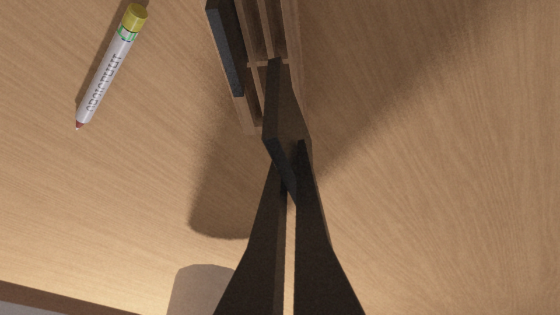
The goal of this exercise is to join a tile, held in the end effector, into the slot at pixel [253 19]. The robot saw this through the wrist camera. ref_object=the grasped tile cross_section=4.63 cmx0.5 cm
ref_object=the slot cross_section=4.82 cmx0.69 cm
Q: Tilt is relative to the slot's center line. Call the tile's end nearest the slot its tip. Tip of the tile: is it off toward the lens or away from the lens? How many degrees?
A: Away from the lens, 6.6°
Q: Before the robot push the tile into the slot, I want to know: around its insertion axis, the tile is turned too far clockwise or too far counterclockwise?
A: Too far counterclockwise
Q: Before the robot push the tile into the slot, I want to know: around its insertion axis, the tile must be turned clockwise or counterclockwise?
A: Clockwise
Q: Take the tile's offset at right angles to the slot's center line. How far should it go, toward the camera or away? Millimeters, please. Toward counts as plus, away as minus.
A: +10.1 mm
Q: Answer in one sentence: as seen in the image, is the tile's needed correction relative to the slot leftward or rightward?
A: Its needed correction is leftward.
